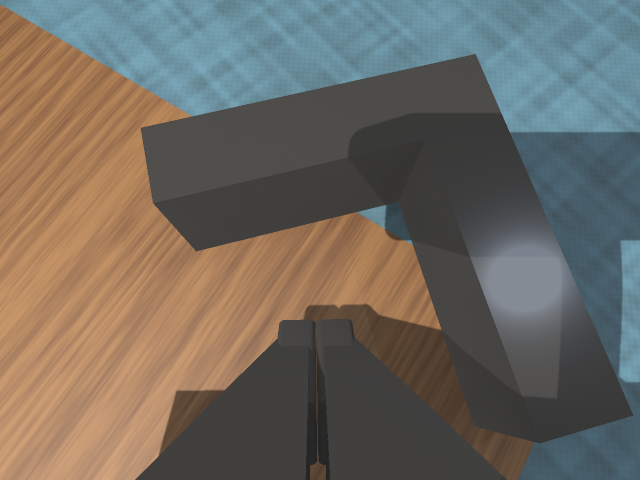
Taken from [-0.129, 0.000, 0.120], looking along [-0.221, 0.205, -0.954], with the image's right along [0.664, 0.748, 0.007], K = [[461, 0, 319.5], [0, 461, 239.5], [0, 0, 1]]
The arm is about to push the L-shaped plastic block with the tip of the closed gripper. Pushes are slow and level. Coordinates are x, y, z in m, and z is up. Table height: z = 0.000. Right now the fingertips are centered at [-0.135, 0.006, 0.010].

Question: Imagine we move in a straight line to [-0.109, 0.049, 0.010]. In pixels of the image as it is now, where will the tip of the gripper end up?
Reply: [524, 308]

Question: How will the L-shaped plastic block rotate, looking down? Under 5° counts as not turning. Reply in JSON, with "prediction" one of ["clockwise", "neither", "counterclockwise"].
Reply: {"prediction": "counterclockwise"}
